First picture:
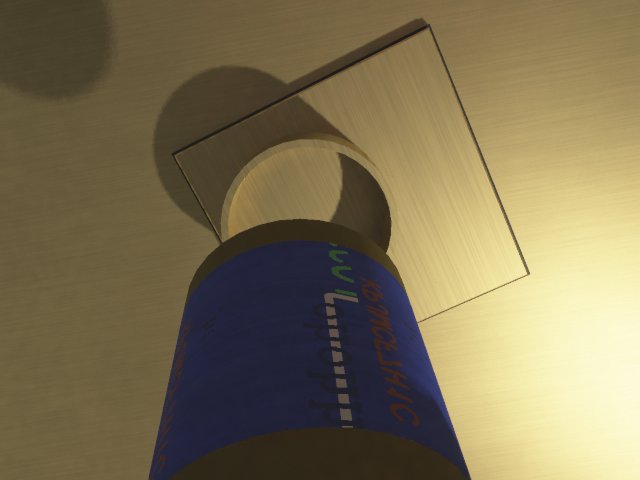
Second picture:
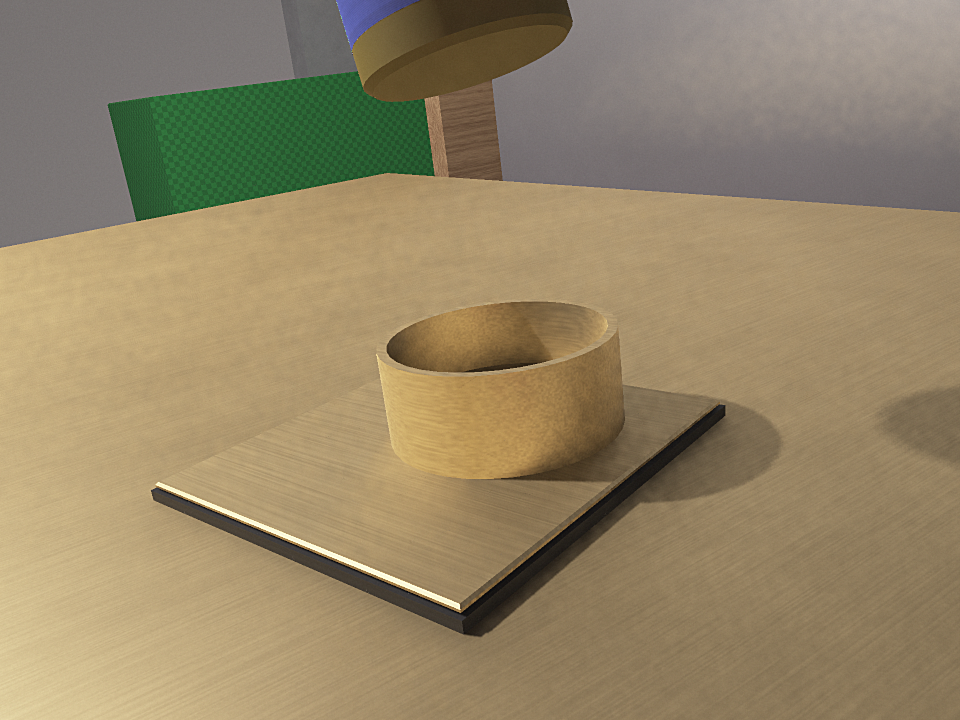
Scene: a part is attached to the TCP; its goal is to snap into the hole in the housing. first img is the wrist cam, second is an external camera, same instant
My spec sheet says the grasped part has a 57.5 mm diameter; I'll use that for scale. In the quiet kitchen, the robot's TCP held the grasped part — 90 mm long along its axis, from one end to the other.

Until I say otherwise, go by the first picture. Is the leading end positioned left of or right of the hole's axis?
left

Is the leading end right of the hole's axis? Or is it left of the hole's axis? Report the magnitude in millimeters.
left, 2.3 mm

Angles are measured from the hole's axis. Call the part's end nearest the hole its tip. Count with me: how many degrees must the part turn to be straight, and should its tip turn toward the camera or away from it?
15.1 degrees, away from the camera.

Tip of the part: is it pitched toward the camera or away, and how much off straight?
Toward, 15.1°

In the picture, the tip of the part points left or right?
left

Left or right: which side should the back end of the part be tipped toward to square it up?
Left

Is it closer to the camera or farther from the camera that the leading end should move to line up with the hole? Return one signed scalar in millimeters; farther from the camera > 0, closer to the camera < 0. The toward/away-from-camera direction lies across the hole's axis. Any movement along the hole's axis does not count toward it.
-2.2

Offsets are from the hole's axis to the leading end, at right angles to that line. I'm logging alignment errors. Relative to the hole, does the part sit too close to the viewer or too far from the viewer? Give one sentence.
It sits too far from the viewer.
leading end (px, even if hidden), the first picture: (296, 309)
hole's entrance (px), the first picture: (309, 228)
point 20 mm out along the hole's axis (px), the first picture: (309, 243)
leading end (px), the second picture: (469, 66)
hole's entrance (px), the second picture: (496, 333)
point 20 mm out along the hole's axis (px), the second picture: (488, 265)
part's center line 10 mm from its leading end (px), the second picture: (458, 28)
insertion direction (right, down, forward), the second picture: [0.12, 0.94, 0.32]
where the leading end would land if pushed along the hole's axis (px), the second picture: (500, 329)
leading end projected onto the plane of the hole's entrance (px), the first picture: (303, 233)

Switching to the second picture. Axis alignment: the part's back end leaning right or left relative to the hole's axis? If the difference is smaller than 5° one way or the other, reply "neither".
left

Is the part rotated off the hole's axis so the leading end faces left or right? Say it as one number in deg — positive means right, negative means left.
10.0
